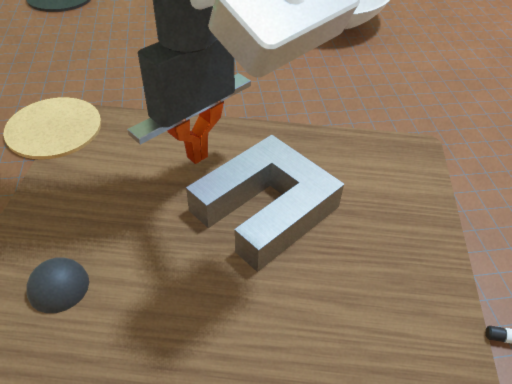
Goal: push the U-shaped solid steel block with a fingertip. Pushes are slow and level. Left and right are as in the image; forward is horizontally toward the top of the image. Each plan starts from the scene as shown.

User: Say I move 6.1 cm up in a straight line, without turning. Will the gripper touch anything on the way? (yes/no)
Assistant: no

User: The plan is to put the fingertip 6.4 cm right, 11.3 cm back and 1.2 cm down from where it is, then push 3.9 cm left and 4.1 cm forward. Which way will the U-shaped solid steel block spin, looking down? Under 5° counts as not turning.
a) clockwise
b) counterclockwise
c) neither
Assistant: a

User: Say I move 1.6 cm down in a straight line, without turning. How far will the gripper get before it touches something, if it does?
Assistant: All the way

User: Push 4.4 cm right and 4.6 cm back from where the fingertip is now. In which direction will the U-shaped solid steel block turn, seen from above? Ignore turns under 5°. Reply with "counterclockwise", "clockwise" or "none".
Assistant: counterclockwise

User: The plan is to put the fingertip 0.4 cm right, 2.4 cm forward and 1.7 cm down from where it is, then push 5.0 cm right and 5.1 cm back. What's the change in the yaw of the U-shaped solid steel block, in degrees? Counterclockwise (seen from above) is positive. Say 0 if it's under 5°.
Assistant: 0

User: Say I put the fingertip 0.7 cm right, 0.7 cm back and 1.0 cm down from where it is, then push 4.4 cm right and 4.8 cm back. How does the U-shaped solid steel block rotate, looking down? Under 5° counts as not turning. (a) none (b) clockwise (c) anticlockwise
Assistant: c

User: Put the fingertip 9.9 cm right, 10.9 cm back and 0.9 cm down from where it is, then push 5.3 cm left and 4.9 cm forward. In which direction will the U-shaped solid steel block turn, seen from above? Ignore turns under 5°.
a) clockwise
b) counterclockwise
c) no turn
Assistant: a

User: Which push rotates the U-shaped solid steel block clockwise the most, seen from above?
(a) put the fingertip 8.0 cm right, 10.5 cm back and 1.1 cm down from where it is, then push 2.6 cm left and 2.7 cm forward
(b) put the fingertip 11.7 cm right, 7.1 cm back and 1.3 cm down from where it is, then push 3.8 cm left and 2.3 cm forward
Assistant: (a)

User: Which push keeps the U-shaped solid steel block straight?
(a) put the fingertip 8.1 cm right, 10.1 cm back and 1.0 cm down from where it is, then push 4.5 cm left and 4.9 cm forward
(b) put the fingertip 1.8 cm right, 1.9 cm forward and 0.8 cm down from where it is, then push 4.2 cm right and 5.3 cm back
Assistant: (b)

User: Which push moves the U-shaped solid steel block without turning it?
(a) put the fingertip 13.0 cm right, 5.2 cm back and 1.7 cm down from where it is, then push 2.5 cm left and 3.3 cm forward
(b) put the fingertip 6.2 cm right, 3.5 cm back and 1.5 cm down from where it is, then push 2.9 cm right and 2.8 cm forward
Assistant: (b)

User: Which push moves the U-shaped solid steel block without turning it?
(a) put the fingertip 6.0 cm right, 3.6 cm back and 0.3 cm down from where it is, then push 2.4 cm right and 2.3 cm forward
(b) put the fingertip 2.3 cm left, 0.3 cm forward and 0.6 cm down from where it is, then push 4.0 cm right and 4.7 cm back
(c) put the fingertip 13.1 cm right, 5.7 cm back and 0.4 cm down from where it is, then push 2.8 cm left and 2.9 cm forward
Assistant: (a)
